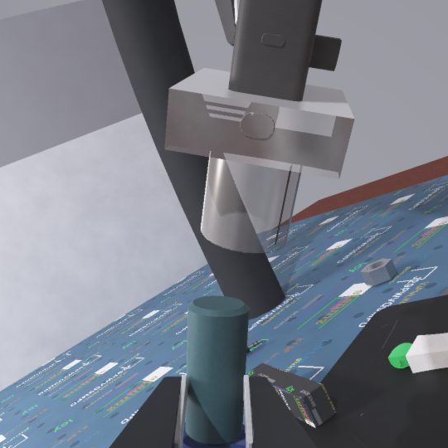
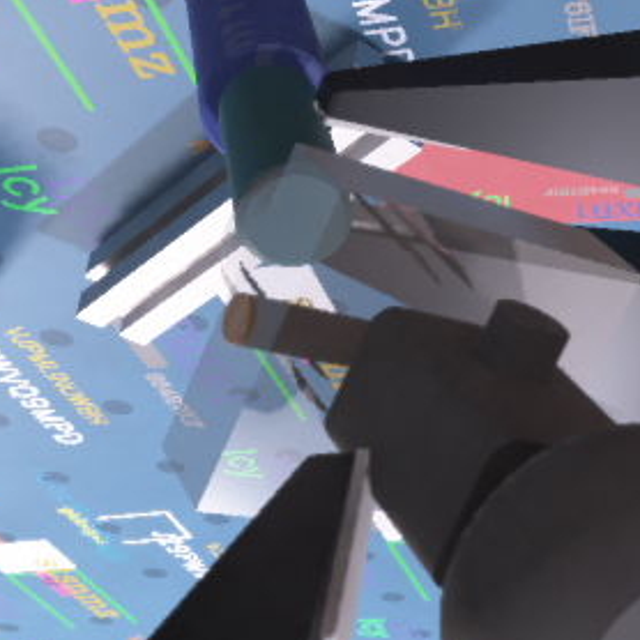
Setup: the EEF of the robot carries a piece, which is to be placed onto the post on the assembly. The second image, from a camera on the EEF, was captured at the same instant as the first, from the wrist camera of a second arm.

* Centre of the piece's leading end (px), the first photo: [243, 234]
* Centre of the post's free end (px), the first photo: [218, 302]
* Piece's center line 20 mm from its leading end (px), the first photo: [258, 145]
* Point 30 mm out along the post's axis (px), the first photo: [223, 167]
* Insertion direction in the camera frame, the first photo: [-0.04, 0.96, 0.28]
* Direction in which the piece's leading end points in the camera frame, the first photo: [-0.13, 0.86, 0.50]
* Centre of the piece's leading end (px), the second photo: [306, 241]
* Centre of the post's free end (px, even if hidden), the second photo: [295, 220]
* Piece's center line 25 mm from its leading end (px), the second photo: [405, 355]
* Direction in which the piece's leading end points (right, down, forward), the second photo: [-0.50, -0.42, 0.75]
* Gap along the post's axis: 15.5 mm
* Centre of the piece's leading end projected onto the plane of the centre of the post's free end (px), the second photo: [291, 178]
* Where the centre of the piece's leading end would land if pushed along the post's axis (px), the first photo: [240, 301]
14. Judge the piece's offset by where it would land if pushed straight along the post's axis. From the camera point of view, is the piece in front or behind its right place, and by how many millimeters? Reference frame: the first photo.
Behind, 2.2 mm
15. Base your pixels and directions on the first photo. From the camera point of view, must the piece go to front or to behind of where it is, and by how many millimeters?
To front, 2.2 mm
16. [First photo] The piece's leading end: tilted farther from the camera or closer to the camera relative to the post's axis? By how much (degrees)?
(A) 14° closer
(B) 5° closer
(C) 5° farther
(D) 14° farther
D
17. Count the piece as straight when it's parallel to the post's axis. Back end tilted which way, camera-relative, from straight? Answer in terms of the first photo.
Toward the camera.
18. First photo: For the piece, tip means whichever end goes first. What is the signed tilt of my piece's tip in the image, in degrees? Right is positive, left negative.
-6°
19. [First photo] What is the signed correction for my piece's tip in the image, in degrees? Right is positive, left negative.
6°
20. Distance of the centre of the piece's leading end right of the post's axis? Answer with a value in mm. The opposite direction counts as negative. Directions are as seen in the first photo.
5.0
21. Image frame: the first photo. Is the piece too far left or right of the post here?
right
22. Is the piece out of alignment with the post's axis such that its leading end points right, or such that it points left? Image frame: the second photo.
Left
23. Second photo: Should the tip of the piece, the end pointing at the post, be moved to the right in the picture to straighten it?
Yes
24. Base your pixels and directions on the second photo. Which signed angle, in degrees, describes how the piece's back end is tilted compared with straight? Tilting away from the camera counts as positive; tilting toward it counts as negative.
+2°
